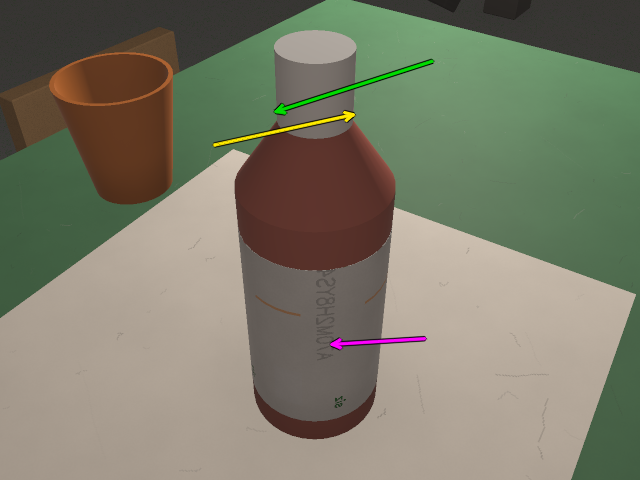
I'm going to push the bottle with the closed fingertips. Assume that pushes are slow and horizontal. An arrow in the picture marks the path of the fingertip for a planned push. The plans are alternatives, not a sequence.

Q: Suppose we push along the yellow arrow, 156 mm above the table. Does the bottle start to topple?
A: Yes

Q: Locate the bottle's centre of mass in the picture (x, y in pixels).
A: [315, 280]

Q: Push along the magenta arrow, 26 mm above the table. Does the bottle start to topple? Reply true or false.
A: false
